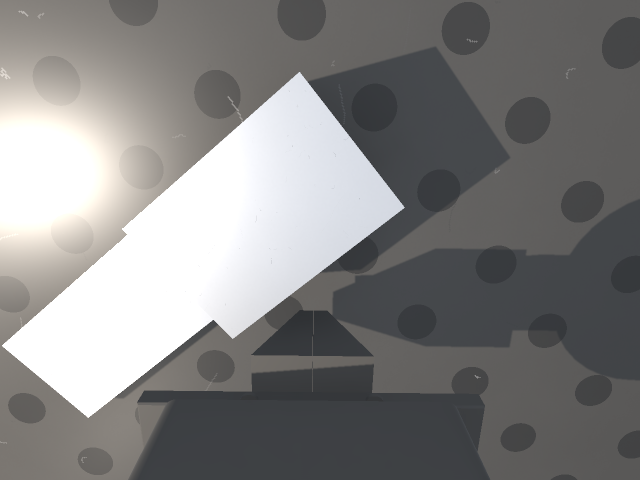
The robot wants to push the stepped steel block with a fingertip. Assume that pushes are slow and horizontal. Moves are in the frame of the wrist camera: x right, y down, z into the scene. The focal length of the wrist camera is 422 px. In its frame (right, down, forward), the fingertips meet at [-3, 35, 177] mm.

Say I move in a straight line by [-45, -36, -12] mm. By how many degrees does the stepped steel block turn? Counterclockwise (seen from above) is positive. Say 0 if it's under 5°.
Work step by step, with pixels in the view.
The push goes from [313, 323] to [196, 236].
In the view, it goes mostly left.
The center of mass is at [226, 235]. Projected to the push's height, it's at [228, 231].
The push's line passes below the center of mass.
Pushing left, below the center of mass, turns it clockwise.
Answer: -36
